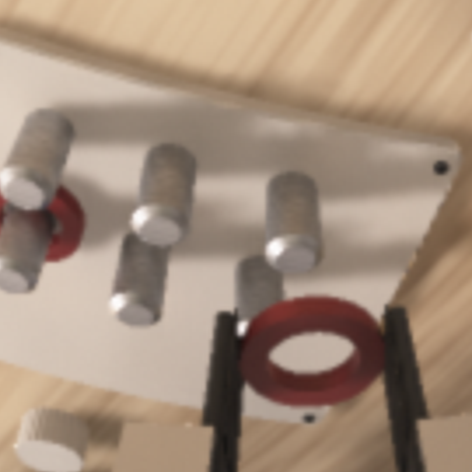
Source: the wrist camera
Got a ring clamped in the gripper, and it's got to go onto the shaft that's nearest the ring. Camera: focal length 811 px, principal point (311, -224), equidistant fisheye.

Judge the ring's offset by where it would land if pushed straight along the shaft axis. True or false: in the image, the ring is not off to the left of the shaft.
True
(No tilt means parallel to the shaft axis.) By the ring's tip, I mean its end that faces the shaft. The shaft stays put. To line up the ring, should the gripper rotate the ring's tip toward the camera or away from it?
Rotate the tip 5° toward the camera.
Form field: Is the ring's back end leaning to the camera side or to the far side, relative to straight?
The back end leans 5° to the camera side.
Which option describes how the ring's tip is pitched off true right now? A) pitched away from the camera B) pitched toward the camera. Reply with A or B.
A
